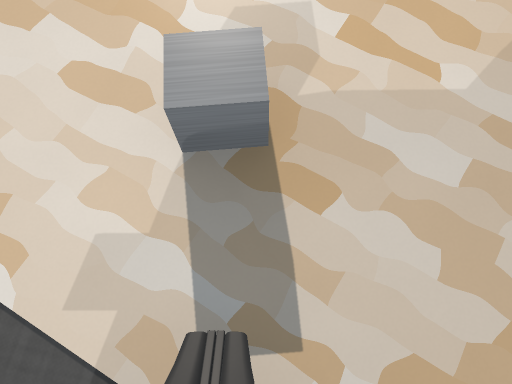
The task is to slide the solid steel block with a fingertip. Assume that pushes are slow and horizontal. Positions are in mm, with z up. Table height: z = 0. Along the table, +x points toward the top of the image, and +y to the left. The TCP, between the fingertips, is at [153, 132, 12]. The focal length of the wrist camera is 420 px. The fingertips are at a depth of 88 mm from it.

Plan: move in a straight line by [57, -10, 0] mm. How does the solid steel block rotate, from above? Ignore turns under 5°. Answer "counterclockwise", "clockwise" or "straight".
counterclockwise

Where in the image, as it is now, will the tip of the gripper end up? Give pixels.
[263, 105]

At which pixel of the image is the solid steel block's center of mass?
[219, 93]

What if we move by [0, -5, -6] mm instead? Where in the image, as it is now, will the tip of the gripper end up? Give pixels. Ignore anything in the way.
[244, 341]
